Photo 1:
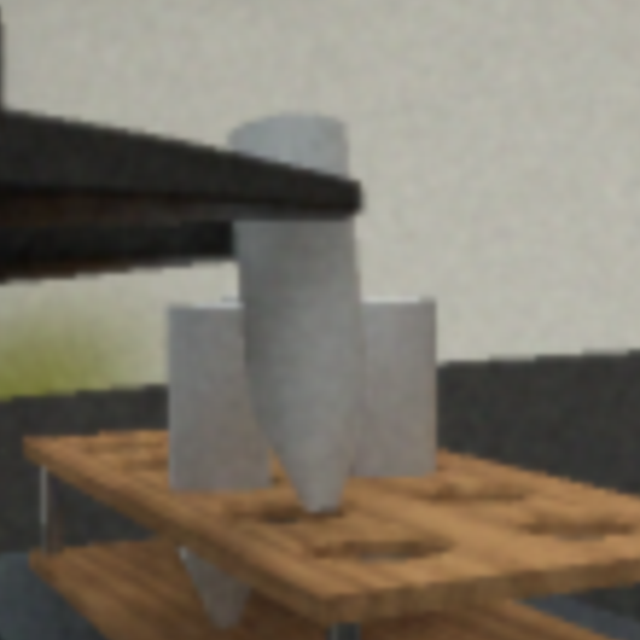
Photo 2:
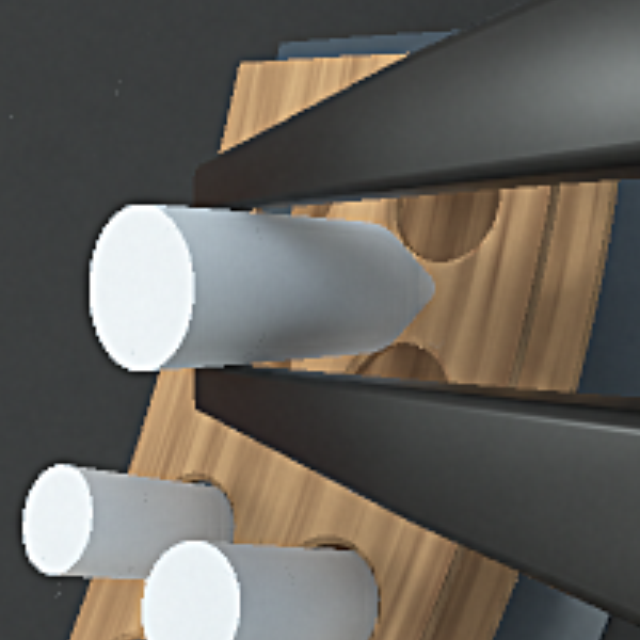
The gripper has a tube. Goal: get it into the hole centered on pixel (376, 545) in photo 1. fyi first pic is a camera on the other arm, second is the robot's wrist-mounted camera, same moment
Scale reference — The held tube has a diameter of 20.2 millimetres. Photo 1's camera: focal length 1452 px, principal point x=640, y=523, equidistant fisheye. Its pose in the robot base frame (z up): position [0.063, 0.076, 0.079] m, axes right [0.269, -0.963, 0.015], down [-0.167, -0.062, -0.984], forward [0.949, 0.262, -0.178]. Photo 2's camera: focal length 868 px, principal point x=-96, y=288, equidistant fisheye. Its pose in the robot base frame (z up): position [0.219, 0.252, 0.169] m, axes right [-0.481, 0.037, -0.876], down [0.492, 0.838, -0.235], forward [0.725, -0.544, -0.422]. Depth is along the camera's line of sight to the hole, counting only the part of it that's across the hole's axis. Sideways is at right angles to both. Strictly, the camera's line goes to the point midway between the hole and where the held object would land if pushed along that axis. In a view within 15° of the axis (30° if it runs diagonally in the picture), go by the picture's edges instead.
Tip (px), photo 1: x=322, y=511
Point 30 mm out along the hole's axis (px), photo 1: x=373, y=349
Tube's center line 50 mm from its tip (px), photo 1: x=293, y=212
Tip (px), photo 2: x=422, y=287
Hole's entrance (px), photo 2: x=442, y=198
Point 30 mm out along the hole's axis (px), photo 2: x=350, y=137
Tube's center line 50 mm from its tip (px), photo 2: x=219, y=287
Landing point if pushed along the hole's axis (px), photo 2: x=430, y=292
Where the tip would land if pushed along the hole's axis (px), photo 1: x=322, y=529
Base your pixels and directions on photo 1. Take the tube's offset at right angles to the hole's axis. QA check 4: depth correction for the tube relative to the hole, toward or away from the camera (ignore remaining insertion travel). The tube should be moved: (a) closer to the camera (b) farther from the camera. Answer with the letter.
a
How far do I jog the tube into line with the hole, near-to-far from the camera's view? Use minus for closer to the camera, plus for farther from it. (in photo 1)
-14.5 mm
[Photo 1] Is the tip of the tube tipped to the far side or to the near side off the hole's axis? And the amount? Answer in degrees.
Near side, 13°
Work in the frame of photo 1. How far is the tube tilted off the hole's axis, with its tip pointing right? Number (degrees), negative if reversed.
5
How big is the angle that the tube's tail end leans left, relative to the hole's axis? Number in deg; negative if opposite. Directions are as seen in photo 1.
5
